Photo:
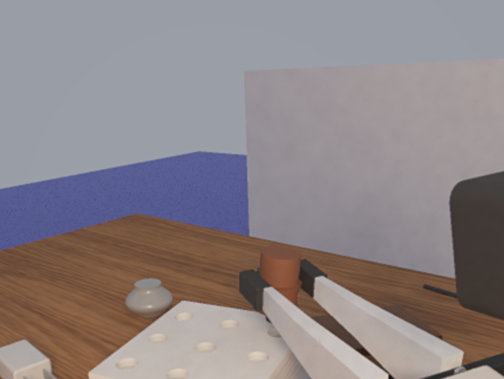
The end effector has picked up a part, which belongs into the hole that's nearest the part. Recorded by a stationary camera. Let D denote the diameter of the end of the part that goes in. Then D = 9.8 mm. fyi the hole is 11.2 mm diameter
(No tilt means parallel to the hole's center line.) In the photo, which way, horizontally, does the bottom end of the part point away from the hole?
Left

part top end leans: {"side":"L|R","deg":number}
{"side":"R","deg":7}

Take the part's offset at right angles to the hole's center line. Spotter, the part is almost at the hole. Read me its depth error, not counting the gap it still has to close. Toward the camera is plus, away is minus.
-4.5 mm

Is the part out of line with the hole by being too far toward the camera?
No

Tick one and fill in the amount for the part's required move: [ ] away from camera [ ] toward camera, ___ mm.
Toward camera, 4.5 mm

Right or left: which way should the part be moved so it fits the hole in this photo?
right
